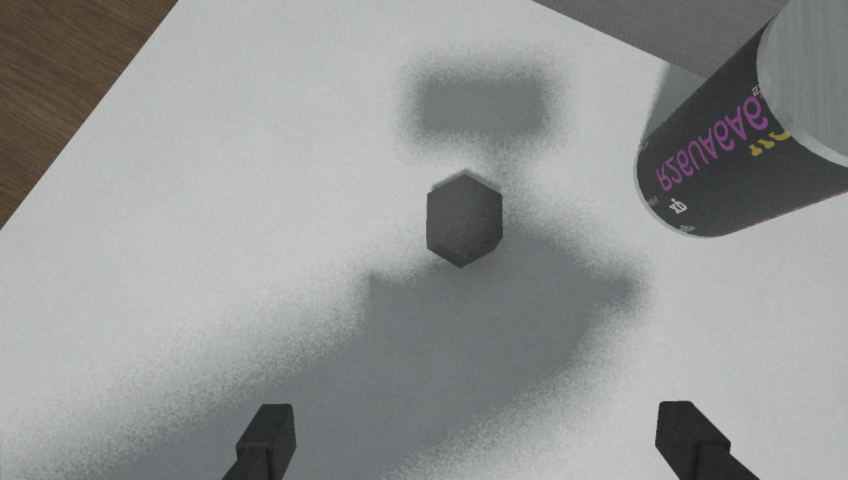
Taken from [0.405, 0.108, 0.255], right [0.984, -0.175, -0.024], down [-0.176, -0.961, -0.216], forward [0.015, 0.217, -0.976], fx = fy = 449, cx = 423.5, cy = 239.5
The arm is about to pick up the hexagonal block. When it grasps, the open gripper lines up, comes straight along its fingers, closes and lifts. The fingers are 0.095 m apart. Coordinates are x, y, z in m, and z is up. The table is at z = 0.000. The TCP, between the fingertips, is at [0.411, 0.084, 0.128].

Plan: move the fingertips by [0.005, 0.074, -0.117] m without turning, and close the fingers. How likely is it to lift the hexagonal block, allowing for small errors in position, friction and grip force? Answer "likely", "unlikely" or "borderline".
borderline
